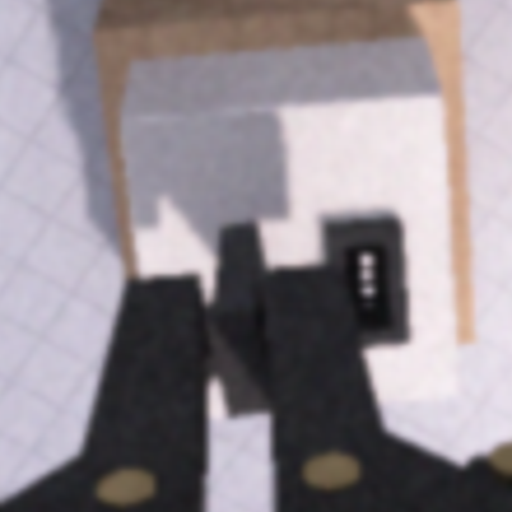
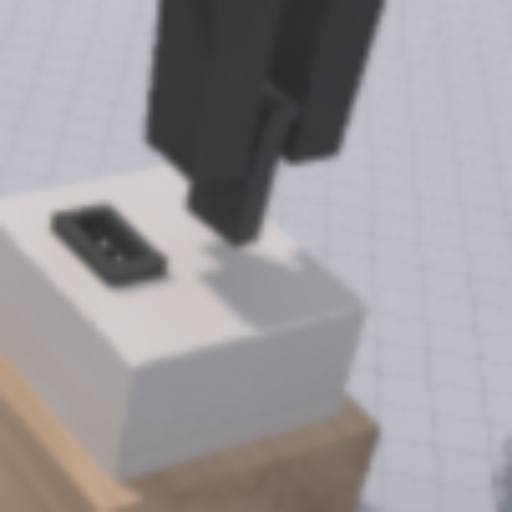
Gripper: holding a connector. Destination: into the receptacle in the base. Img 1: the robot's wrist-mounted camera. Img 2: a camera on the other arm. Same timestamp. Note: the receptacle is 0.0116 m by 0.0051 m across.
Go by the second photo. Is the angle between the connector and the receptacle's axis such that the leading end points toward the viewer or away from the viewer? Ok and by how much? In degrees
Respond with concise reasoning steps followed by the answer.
If it were straight, the connector would be seen about 59° from end-on
It's seen about 61° from end-on
Its rear end leans 61 - 59 = 2° away from the viewer, so its leading end points toward the viewer
=> 2° toward

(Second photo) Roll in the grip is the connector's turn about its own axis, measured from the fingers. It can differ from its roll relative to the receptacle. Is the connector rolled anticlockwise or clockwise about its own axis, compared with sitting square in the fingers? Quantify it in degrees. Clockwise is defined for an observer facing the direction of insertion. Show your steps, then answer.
Across its leading end, its midline runs from x=194, y=207 to x=247, y=246
Square in the fingers, that would run from x=198, y=206 to x=244, y=247
So it's rolled about 6° anticlockwise
=> 6° anticlockwise

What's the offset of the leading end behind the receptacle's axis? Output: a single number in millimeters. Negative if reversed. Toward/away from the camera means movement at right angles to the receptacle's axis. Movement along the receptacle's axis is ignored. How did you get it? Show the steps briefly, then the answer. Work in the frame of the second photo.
The second photo: leading end at x=220, y=226, receptacle at x=109, y=237
The first photo: leading end at x=247, y=264, receptacle at x=368, y=288
Let g be the gap along the axis, d the offset away from the second photo's camera, and s the offset to the right in the second photo
s ≈ 14.2 mm
In the second photo it looks 3.8 mm out along the axis: 0.85 g + 0.53 d - 0.02 s = 3.8
In the first photo it looks -13.3 mm across the axis (right is positive): -0.67 d - 0.74 s = -13.3
Solving: g = 2.2 mm, d = 4.2 mm
=> 4.2

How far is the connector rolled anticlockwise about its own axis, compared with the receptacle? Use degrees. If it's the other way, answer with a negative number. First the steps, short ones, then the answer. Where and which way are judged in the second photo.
Across its leading end, its midline runs from x=194, y=207 to x=247, y=246
Matched to the receptacle, that would run from x=197, y=206 to x=244, y=247
So it's rolled about 5° anticlockwise
=> 5

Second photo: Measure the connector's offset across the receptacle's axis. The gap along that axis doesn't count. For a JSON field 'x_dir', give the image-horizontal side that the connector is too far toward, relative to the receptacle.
right

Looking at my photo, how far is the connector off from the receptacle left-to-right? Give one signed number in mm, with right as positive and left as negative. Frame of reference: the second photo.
+14.2 mm
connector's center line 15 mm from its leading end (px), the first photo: x=242, y=334
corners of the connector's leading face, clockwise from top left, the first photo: x=219, y=224, x=258, y=219, x=275, y=303, x=237, y=308
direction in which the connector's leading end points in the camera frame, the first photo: [0.01, -0.34, 0.94]
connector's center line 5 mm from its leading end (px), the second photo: x=228, y=194
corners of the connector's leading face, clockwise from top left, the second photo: x=181, y=210, x=207, y=204, x=260, y=243, x=234, y=250
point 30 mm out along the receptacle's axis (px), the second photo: x=143, y=33
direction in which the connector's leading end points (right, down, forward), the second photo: [-0.14, 0.83, 0.55]
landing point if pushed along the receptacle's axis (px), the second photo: x=217, y=240
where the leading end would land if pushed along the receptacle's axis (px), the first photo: x=247, y=255

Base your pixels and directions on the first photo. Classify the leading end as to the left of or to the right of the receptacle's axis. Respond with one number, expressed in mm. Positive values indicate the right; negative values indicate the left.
-13.8
